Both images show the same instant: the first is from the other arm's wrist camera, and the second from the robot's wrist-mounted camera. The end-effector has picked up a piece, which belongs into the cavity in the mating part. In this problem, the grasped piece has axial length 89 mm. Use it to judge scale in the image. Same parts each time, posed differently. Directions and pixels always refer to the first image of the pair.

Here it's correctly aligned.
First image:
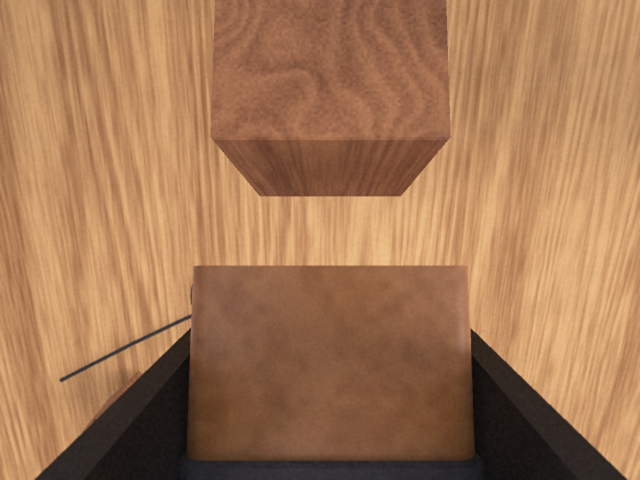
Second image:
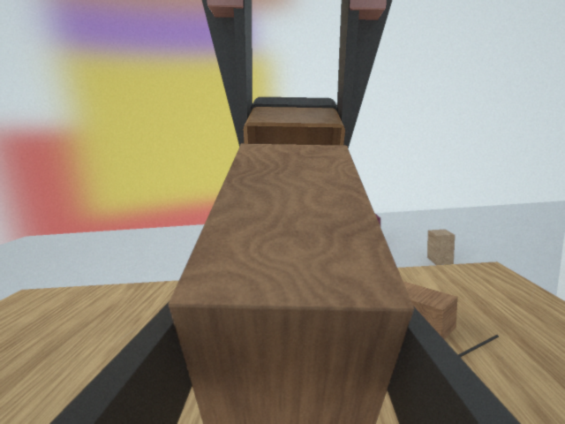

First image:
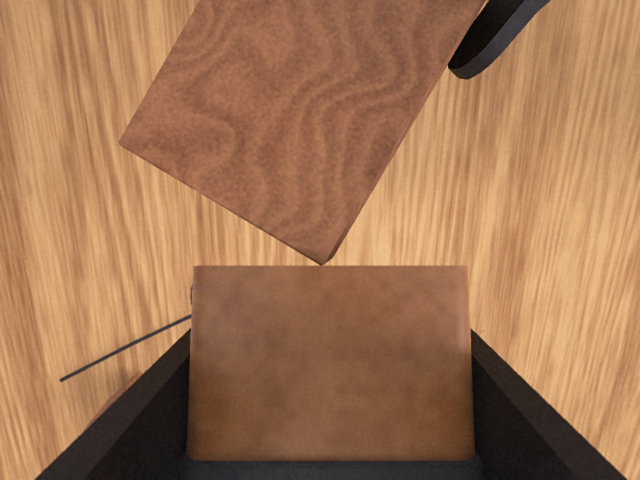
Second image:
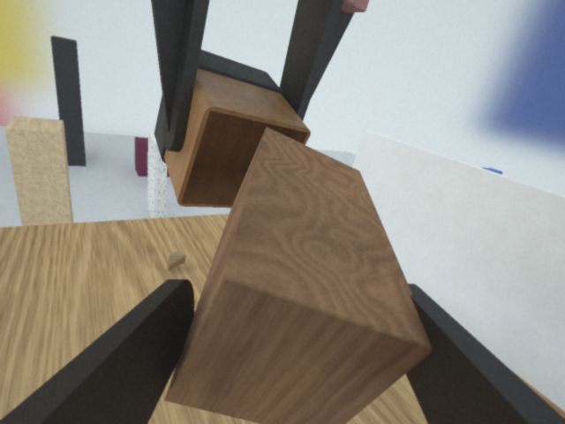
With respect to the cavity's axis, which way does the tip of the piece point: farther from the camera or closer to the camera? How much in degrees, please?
Farther, 11°

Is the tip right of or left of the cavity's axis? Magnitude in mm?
Left, 19.5 mm

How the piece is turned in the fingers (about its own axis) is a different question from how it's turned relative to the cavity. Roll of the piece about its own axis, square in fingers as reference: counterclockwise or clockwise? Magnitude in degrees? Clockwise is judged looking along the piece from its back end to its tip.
Clockwise, 25°
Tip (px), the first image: (251, 215)
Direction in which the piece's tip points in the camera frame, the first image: [-0.51, 0.86, 0.02]

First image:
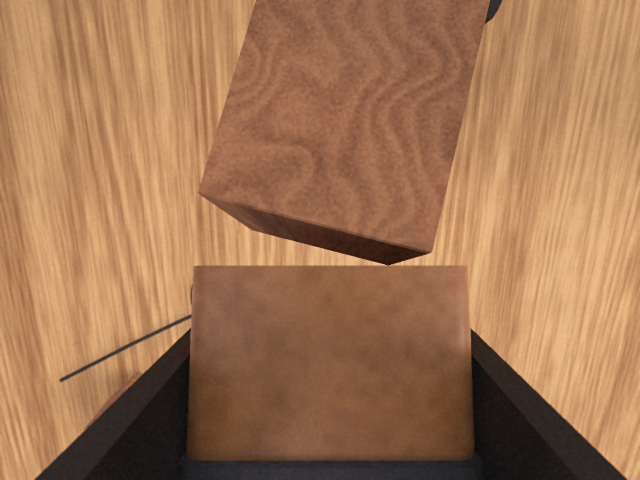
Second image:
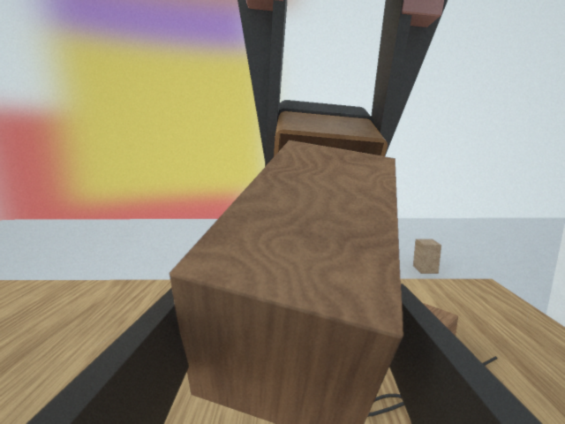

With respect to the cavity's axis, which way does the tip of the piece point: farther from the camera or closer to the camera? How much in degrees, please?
0°

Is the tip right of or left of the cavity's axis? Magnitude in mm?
Left, 3.2 mm

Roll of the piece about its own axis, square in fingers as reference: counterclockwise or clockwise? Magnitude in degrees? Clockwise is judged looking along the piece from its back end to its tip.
Clockwise, 4°
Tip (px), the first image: (317, 239)
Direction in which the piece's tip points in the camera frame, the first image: [-0.25, 0.96, -0.10]

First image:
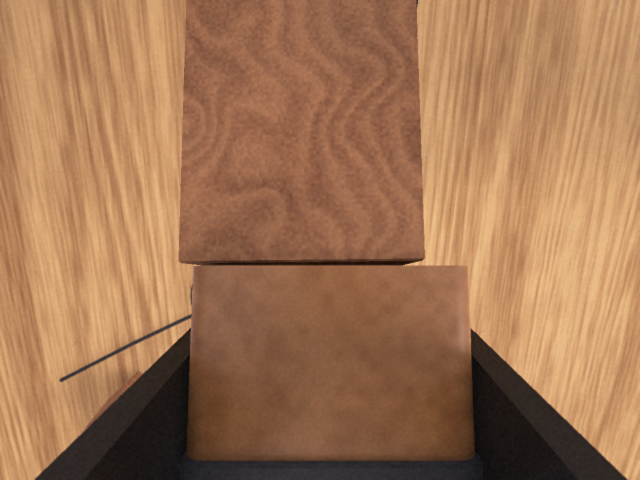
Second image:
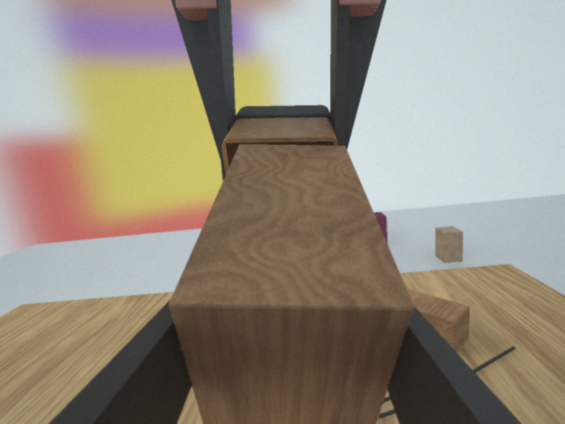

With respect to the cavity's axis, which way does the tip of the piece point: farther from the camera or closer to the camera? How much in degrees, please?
0°

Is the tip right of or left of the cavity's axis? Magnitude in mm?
Left, 4.7 mm

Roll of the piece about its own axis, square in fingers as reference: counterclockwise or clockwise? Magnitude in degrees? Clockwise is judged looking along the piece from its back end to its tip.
0°
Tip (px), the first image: (311, 266)
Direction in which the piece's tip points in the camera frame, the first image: [0.01, 1.00, -0.09]
